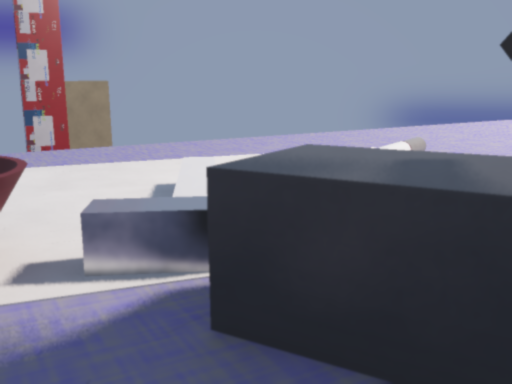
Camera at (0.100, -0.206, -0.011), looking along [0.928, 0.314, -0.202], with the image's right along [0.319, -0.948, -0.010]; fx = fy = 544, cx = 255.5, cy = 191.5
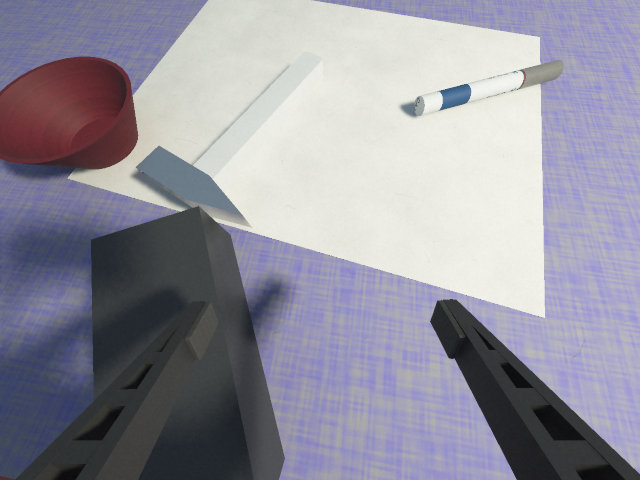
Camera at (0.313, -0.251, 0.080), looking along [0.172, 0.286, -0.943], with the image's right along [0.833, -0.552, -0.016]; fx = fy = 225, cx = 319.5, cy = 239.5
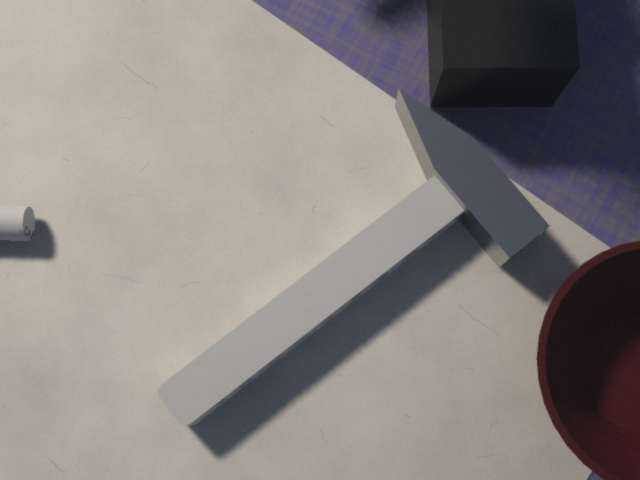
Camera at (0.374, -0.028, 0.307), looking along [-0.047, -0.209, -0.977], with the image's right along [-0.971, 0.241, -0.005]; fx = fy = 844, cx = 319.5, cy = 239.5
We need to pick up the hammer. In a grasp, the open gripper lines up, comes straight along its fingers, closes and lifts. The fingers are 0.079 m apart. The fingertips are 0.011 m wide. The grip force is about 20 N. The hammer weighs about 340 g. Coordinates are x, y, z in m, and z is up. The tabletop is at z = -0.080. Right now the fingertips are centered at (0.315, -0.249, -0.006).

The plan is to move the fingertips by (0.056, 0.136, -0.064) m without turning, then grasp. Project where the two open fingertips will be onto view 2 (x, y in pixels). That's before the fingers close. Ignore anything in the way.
(242, 136) and (335, 134)

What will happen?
A finger hits the hammer on the way in.

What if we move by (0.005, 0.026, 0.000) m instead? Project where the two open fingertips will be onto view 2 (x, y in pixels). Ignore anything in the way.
(200, 249) and (398, 247)

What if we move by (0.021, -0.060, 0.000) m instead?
(362, 443) and (625, 443)

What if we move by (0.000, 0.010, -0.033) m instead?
(236, 297) and (390, 296)

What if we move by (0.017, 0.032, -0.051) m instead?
(255, 253) and (380, 252)
